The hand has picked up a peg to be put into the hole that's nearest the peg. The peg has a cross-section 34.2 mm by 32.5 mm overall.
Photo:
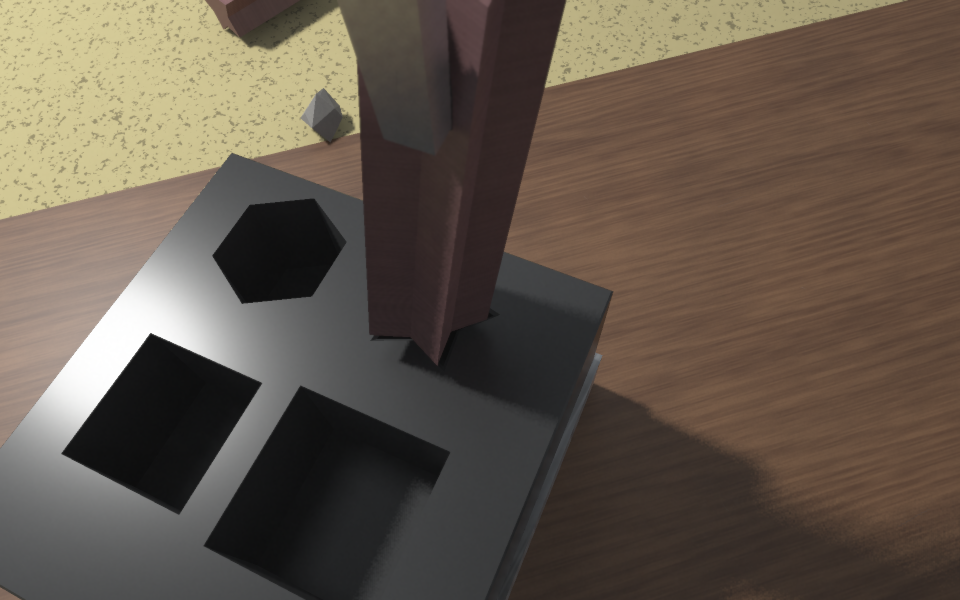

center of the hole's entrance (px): (432, 308)
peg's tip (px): (425, 310)
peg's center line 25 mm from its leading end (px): (430, 261)
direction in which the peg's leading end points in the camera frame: [-0.12, 0.53, 0.84]
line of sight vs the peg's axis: 31 degrees
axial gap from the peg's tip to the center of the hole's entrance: 0.7 cm
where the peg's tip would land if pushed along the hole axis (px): (428, 320)
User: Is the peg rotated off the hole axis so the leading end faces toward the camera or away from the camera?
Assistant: toward
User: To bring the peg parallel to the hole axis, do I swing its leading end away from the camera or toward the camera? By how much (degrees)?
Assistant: 2 degrees away
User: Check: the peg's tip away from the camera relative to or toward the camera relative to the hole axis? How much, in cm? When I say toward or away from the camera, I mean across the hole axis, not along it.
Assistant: 0.4 cm toward
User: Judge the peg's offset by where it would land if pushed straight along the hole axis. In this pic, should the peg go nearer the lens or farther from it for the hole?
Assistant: Farther
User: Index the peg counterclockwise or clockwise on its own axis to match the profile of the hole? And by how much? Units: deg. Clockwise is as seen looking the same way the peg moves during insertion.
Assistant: 1 degree clockwise
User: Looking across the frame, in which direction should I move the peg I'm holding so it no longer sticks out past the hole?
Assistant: To the right.
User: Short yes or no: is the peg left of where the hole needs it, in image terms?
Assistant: Yes
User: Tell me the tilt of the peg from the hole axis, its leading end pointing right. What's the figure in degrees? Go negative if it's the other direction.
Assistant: -9
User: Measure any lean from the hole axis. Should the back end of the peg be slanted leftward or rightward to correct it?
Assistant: It should be slanted leftward.
